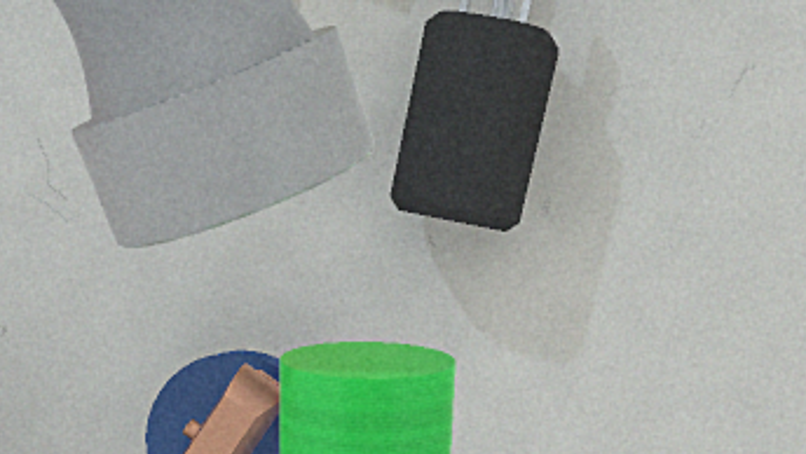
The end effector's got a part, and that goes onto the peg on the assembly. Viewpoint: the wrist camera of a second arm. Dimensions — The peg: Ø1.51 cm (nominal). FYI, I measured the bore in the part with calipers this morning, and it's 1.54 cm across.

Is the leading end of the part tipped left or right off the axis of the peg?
Right
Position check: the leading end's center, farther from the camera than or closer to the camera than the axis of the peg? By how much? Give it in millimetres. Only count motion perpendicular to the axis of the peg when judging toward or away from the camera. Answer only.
Farther, 8 mm
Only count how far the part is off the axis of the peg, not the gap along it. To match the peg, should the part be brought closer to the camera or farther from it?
Closer
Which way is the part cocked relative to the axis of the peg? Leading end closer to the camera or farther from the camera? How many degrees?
Farther, 3°
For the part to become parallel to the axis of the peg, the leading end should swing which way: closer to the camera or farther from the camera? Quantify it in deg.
Closer, 3°
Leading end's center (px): (245, 195)
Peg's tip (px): (367, 359)
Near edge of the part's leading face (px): (242, 218)
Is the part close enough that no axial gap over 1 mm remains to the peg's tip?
No
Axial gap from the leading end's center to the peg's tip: 13 mm
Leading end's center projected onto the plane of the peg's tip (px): (246, 340)
